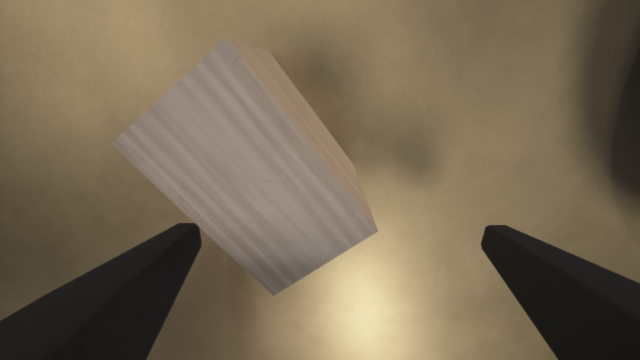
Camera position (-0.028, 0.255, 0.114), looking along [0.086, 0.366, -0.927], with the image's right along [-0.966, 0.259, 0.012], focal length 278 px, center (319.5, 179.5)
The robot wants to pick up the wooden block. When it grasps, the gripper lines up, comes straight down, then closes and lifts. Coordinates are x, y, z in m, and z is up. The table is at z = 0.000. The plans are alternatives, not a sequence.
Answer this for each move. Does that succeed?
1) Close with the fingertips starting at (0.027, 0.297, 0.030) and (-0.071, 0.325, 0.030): No.
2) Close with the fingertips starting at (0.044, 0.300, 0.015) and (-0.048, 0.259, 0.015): Yes.
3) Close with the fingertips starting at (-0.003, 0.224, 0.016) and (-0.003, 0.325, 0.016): Yes.
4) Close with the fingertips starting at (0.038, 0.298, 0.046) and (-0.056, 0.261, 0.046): Yes.
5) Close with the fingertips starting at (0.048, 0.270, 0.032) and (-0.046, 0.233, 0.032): Yes.
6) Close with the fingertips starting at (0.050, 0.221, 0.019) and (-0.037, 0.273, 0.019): No.
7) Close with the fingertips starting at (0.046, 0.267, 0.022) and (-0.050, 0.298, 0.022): Yes.
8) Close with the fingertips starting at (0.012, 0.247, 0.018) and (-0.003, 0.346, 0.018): Yes.
